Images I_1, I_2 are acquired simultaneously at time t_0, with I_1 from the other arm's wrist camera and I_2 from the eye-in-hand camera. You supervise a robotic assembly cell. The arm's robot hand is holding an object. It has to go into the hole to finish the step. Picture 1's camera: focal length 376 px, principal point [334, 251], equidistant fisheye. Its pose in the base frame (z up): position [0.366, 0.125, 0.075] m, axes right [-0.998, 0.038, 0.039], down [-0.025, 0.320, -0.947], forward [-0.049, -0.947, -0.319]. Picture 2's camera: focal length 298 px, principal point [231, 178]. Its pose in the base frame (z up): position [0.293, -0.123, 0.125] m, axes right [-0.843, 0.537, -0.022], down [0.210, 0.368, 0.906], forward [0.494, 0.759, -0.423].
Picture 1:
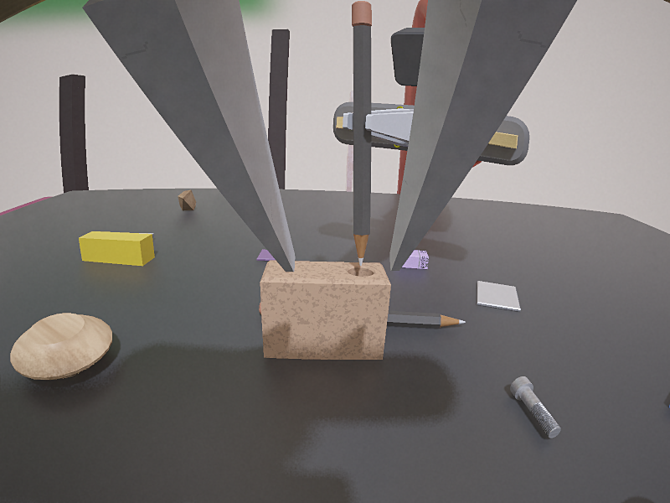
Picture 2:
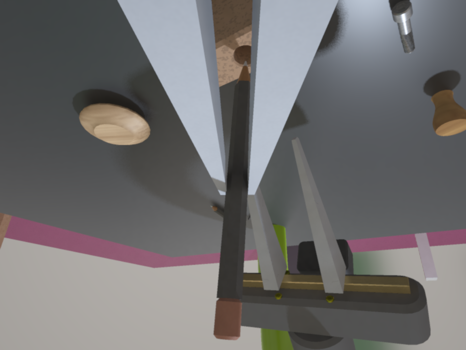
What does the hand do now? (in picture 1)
Tilt the object's rear end 2.5 deg right, pivoting on its leading end. Then slide it straight in.
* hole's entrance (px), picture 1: [360, 270]
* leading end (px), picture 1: [360, 265]
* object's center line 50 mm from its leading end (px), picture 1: [362, 152]
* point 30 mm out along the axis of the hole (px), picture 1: [364, 205]
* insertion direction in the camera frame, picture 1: [-0.04, 0.95, 0.32]
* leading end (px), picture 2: [245, 61]
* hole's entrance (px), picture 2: [245, 56]
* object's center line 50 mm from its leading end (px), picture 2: [239, 153]
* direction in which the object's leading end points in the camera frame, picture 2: [0.07, -0.90, 0.42]
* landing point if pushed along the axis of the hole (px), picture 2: [245, 57]
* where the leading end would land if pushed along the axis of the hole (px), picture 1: [360, 271]
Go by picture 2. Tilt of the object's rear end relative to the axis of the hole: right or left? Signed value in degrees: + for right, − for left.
-2.8
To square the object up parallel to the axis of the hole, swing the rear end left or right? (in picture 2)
right
